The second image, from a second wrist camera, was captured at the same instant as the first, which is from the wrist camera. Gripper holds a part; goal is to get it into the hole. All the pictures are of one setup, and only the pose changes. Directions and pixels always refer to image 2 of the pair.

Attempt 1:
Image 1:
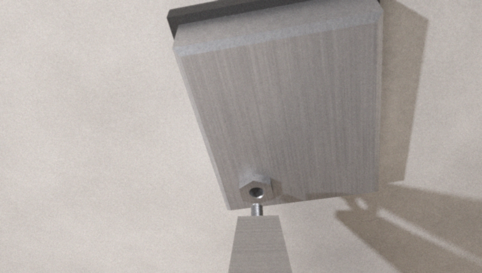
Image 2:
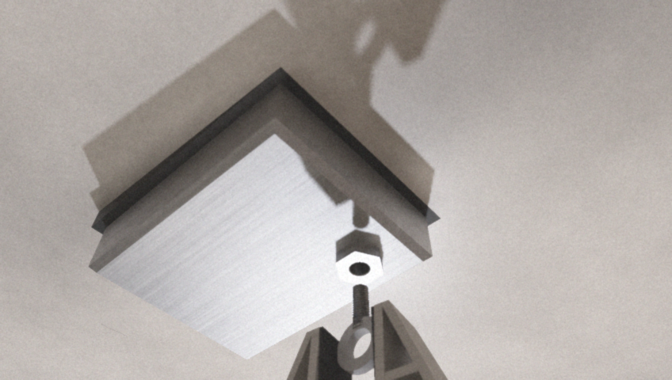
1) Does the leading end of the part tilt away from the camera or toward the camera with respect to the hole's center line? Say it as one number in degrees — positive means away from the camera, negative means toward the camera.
0
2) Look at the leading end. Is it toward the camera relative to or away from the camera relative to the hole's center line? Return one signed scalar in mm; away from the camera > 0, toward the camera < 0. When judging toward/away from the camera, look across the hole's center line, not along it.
0.0
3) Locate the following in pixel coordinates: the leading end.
(360, 288)

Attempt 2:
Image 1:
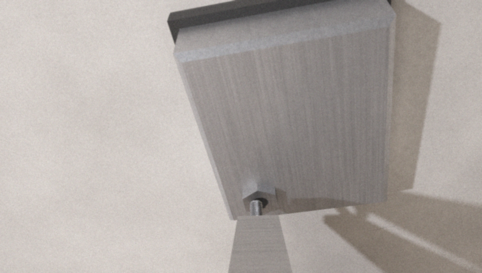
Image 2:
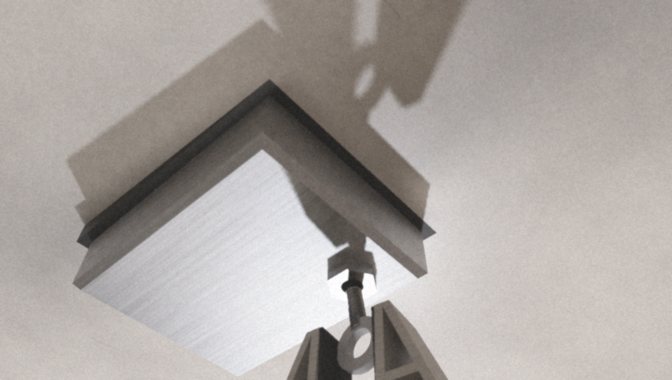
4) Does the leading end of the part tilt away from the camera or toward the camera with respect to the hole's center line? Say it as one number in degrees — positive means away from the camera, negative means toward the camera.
5
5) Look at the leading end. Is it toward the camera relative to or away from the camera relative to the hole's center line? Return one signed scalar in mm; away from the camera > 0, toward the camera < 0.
1.4
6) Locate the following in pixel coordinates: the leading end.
(354, 292)

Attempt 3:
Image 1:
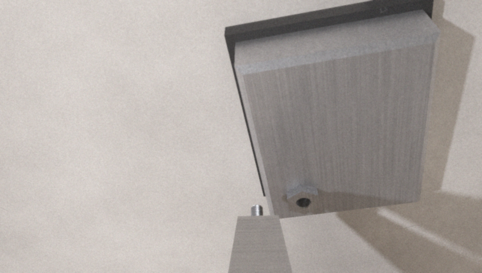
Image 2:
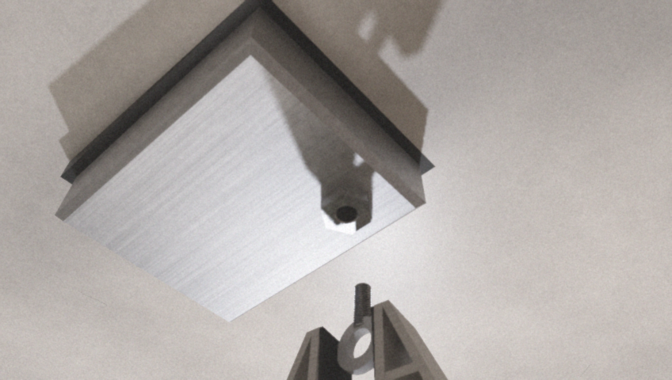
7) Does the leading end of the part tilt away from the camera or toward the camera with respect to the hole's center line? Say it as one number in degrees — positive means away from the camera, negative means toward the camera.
-1
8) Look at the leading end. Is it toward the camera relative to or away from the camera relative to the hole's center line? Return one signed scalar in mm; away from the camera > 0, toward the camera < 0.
16.8
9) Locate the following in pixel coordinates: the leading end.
(362, 287)

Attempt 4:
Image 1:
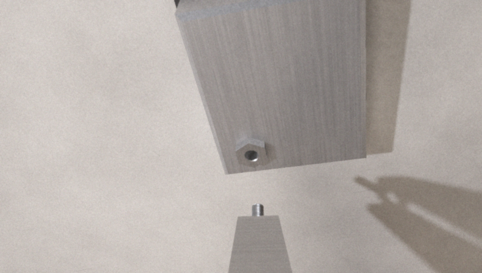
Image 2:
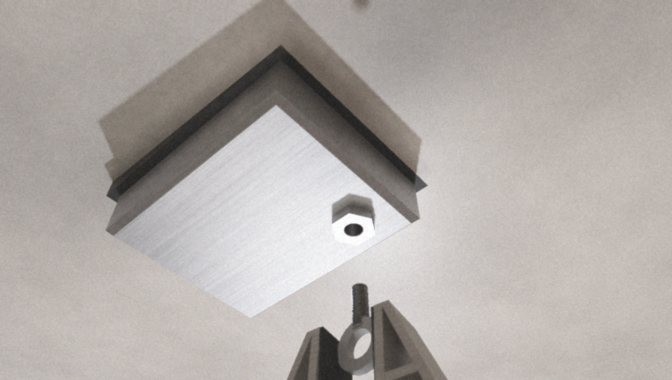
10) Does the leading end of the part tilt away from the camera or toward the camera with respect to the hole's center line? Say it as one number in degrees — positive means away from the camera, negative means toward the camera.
0
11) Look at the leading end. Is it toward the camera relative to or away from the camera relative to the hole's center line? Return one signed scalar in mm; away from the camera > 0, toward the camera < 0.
-3.1
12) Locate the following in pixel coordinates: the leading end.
(359, 287)
